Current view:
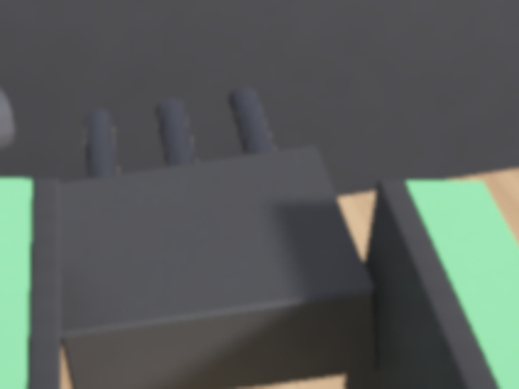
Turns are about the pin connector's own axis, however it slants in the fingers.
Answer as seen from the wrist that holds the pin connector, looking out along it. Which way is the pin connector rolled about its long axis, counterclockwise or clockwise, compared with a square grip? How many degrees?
9.9° counterclockwise
